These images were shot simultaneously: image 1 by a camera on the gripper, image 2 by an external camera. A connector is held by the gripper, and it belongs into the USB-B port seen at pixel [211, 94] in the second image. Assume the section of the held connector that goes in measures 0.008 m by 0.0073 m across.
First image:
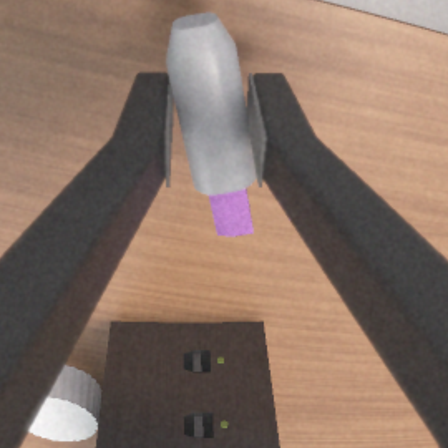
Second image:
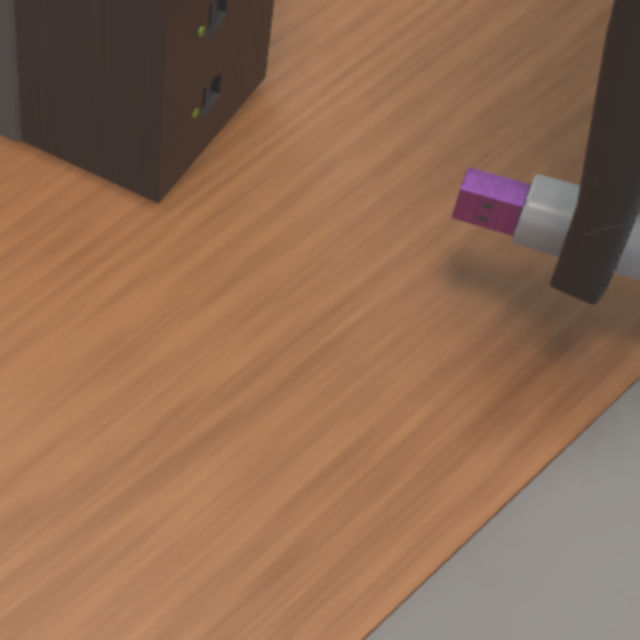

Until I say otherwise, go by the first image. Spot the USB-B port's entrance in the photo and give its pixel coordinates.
[197, 361]
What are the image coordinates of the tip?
[234, 224]
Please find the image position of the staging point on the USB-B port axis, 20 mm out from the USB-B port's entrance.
[197, 314]
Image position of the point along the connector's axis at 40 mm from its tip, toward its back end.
[199, 44]
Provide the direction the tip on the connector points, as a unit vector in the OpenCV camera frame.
[0.17, 0.90, 0.40]
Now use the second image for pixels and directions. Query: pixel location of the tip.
[460, 190]
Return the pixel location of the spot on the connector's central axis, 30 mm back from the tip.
[619, 235]
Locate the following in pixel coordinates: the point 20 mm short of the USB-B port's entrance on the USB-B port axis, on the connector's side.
[295, 130]
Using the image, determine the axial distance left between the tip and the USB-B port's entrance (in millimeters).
58.2 mm
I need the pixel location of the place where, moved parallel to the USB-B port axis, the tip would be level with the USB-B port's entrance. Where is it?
[195, 79]
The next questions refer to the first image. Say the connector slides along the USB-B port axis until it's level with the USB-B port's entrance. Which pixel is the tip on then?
[224, 388]
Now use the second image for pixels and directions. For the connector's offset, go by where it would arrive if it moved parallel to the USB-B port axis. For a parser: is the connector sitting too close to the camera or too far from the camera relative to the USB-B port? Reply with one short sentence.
It is too close to the camera.
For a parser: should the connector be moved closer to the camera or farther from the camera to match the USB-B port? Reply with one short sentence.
It should be moved farther from the camera.
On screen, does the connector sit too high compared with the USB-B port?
Yes
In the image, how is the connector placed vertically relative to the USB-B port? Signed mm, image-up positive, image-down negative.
+1.6 mm
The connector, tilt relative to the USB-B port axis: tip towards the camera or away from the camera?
towards
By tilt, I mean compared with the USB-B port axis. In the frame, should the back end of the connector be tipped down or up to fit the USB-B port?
down
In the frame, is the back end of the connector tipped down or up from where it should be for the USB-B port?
up
